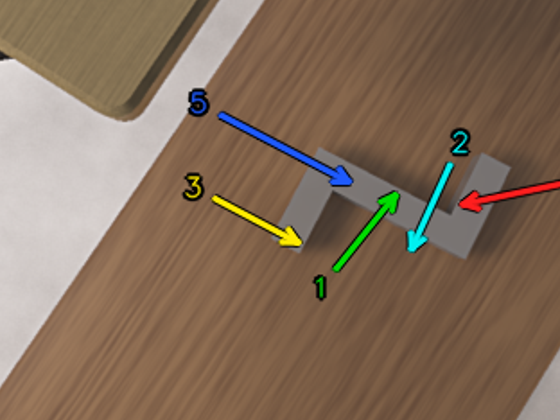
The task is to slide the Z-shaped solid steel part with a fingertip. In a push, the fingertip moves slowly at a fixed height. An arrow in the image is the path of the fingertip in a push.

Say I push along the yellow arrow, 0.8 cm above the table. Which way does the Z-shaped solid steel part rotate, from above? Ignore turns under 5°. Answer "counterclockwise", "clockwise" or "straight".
counterclockwise

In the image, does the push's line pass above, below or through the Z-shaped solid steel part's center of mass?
Below it

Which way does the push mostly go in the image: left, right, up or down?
right

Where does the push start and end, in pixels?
From (214, 198) to (297, 242)
